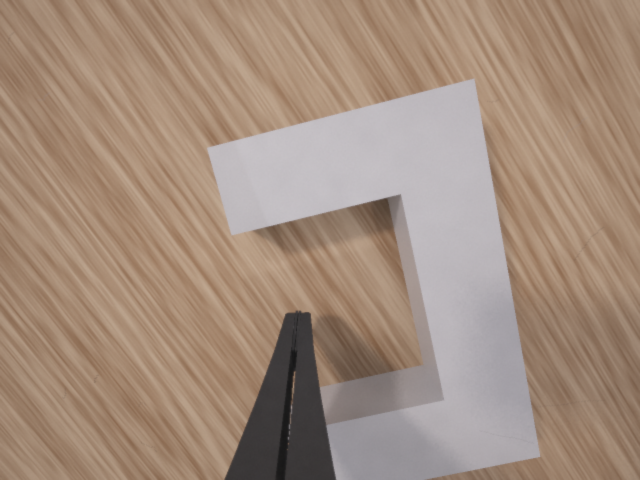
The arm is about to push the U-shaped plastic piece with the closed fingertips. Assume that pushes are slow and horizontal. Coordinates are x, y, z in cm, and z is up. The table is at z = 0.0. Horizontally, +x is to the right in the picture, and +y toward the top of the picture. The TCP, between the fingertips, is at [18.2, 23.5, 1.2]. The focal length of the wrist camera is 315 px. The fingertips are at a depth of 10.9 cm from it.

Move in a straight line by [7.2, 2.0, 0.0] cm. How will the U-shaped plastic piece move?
It slides along with almost no turn.
